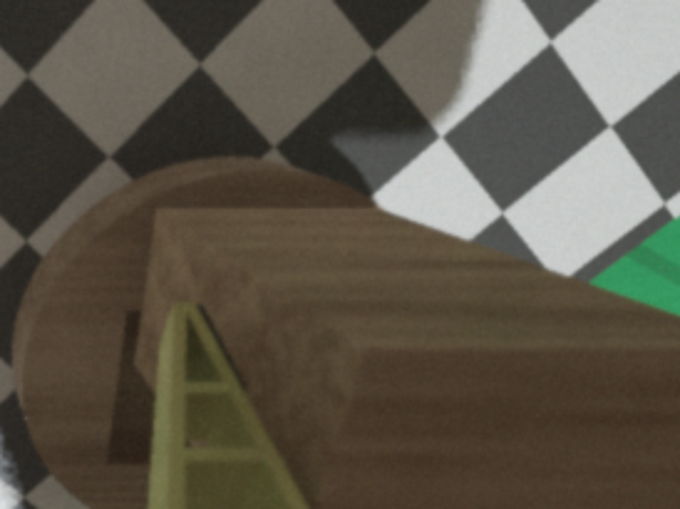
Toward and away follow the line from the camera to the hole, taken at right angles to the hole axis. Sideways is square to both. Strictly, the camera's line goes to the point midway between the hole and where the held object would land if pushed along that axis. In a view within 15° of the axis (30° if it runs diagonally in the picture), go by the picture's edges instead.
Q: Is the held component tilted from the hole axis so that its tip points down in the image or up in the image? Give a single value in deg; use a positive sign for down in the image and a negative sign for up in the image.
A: 0
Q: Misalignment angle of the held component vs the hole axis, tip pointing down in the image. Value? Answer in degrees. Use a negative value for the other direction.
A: 0
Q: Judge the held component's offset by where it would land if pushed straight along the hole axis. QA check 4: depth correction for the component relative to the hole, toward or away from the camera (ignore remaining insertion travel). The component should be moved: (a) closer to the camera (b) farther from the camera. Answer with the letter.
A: b
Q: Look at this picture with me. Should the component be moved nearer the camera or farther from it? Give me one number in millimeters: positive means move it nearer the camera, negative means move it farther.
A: -15.8 mm
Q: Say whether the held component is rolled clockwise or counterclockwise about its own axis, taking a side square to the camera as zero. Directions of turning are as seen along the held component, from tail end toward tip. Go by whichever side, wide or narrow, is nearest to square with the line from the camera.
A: Counterclockwise
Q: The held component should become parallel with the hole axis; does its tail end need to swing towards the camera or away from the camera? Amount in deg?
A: 0°
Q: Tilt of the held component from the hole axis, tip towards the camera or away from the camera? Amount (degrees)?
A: 0°
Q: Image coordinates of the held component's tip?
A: (250, 289)
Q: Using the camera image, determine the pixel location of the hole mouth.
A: (225, 391)
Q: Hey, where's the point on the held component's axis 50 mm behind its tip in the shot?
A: (428, 418)
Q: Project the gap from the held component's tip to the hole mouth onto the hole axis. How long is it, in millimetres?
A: 2.0 mm
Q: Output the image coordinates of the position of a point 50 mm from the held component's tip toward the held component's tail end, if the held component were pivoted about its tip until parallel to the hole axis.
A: (428, 418)
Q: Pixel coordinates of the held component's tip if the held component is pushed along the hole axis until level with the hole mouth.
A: (245, 285)
